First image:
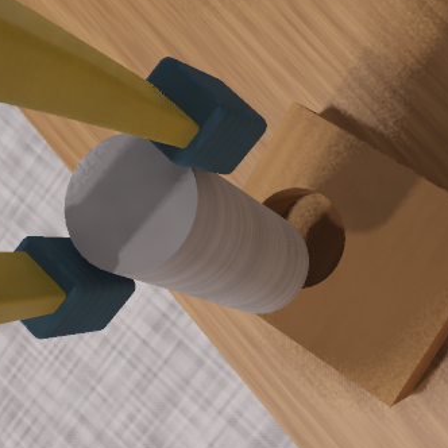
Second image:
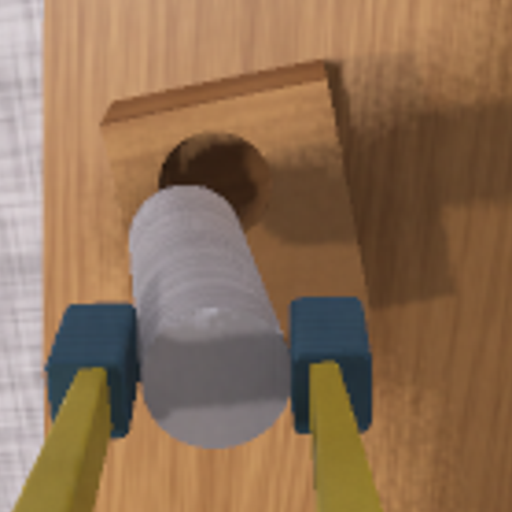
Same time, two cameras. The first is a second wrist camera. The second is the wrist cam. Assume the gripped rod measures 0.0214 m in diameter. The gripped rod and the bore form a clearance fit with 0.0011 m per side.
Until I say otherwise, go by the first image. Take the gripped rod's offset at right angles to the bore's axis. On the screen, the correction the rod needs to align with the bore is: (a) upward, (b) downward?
(a) upward
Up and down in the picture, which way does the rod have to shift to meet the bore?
Up
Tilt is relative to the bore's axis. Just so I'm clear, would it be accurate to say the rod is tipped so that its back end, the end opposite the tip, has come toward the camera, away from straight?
Yes
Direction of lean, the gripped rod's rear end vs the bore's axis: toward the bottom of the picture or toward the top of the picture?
up
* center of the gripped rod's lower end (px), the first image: [259, 263]
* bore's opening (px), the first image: [295, 238]
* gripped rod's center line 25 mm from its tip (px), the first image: [221, 245]
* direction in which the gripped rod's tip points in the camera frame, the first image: [0.32, 0.14, 0.94]
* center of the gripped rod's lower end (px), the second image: [185, 239]
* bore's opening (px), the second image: [215, 186]
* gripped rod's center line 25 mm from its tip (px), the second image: [195, 282]
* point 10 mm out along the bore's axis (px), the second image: [213, 201]
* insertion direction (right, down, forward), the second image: [0.02, -0.44, 0.90]
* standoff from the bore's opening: 22.5 mm
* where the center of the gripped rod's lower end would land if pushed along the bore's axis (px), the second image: [192, 202]
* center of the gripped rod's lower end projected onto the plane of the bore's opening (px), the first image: [291, 263]
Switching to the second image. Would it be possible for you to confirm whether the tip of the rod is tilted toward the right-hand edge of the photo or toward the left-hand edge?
It is tilted toward the left-hand edge.
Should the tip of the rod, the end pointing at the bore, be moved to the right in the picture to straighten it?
Yes
